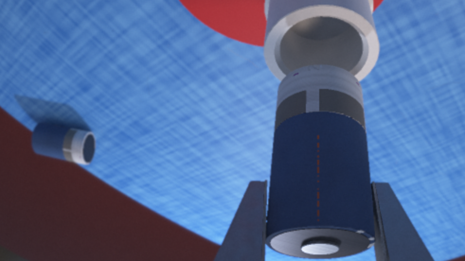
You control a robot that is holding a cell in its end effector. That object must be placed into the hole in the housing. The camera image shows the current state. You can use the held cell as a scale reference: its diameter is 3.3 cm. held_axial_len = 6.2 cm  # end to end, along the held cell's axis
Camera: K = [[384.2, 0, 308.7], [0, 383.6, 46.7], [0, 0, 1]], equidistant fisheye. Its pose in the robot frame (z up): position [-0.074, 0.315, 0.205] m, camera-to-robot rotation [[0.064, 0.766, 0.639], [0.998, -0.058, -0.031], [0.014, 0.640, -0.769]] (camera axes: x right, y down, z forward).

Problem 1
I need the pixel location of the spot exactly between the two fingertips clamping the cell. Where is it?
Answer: (319, 188)
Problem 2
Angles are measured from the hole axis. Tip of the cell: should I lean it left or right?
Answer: Left.
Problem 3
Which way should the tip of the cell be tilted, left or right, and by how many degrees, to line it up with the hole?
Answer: Left, 1.8 degrees
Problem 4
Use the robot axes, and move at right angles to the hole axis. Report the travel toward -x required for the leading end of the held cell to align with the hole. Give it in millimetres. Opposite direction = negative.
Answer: 9.6
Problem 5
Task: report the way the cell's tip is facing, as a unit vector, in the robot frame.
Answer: [-0.04, 0.03, -1.00]
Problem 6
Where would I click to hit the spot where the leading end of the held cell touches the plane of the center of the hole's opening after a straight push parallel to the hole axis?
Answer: (318, 71)
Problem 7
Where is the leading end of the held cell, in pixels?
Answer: (319, 93)
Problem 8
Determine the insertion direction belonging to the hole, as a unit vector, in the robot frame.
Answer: [0.00, 0.00, -1.00]
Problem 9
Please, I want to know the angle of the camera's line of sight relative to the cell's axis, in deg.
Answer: 49.2
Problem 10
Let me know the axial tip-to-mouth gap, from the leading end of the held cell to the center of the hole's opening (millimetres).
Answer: 12.7
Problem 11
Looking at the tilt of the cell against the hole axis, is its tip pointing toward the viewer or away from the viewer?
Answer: toward
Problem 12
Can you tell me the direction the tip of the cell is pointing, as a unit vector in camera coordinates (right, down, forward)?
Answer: [0.01, -0.67, 0.74]
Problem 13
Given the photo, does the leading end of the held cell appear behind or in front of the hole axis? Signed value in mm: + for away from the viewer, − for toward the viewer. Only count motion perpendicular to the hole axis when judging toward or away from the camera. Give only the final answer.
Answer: 9.6
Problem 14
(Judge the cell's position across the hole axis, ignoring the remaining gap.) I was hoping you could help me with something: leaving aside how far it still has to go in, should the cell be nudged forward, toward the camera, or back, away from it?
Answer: forward
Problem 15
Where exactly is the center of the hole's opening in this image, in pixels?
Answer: (321, 53)
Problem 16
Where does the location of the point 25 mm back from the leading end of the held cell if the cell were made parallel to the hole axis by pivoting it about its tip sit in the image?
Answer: (322, 145)
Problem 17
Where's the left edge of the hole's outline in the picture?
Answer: (279, 56)
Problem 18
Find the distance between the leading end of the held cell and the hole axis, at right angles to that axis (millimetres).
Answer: 9.7
